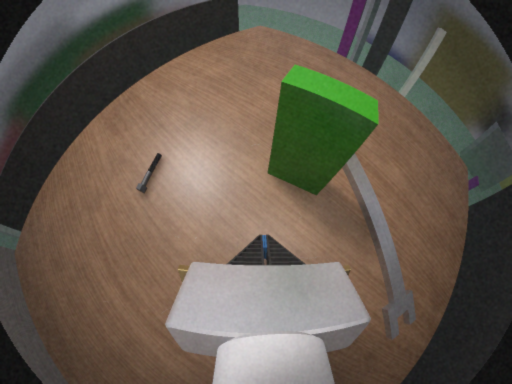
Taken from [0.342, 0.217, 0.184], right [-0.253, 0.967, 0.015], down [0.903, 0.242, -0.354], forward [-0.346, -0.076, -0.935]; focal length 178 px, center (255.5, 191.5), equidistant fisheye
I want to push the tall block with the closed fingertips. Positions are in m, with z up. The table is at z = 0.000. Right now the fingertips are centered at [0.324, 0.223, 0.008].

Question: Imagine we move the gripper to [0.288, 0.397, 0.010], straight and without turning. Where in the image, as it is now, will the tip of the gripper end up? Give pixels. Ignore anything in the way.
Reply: [402, 236]

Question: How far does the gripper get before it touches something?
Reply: About 0.127 m

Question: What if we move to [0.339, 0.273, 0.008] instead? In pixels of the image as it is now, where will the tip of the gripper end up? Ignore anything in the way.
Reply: [308, 265]
